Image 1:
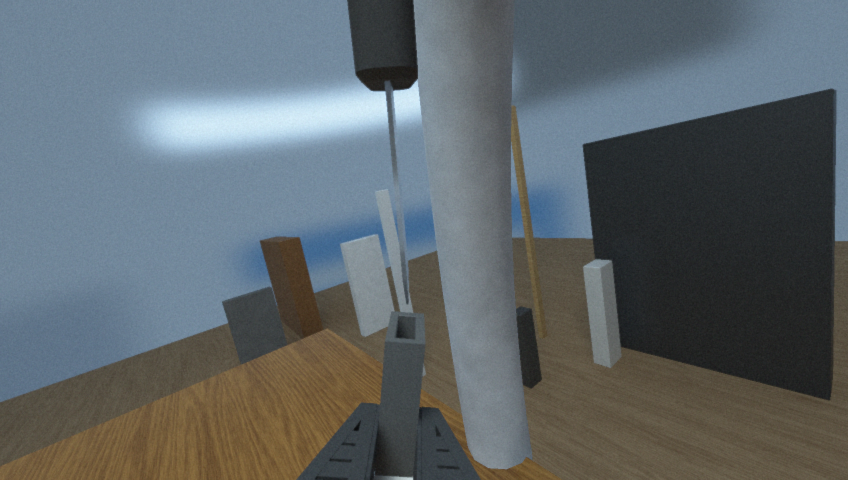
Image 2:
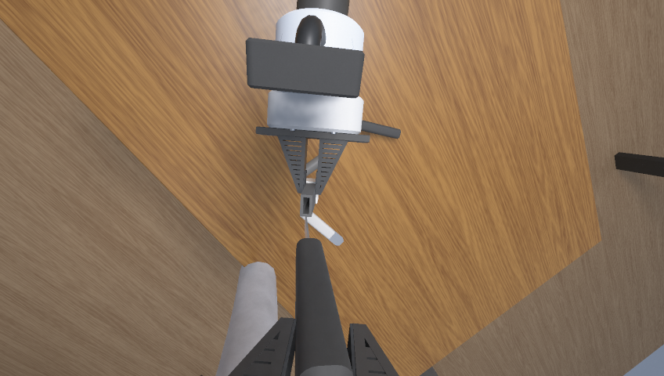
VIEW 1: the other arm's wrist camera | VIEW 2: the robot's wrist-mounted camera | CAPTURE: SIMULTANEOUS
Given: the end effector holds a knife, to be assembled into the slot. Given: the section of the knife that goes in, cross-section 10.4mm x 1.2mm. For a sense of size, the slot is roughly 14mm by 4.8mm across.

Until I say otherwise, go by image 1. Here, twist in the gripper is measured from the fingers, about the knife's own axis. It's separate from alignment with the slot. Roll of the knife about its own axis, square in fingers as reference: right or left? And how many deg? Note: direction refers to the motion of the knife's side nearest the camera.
0°
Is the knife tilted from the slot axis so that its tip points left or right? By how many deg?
Right, 9°
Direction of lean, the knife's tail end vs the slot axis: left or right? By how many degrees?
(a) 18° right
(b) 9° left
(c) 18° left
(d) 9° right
b
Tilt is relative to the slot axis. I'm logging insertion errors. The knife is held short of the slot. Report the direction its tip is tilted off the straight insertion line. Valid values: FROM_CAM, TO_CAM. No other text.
FROM_CAM
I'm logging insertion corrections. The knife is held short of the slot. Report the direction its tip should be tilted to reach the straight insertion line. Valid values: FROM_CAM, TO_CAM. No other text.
TO_CAM
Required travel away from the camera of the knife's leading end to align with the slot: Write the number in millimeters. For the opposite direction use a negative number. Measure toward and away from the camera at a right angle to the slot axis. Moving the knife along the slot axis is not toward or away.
-11.2
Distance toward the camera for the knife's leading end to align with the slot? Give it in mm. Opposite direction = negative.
11.2
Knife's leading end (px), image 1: (407, 299)
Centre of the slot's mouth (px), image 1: (406, 326)
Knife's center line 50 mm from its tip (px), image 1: (392, 119)
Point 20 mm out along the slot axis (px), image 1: (413, 251)
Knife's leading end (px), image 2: (305, 220)
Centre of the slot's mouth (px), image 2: (306, 205)
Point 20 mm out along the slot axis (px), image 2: (302, 215)
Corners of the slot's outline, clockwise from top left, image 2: (303, 197), (309, 197), (308, 214), (302, 213)
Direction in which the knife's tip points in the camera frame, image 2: [-0.14, -0.19, 0.97]
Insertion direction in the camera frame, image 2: [0.03, -0.27, 0.96]
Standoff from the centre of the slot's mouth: 3.1 mm
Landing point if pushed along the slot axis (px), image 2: (305, 218)
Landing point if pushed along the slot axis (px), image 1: (407, 309)
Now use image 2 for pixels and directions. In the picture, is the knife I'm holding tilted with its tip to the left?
Yes
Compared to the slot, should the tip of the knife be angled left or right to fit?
Right.
